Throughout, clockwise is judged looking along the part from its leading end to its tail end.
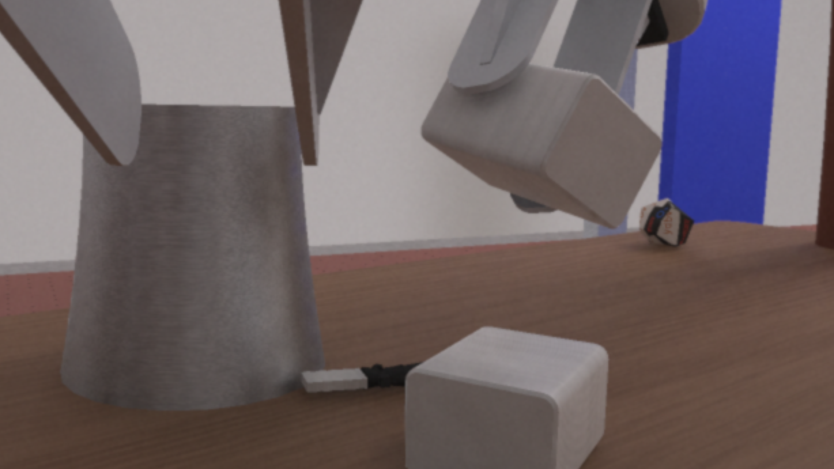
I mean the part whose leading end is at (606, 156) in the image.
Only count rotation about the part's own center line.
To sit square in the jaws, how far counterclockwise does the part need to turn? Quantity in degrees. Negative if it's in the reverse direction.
-21
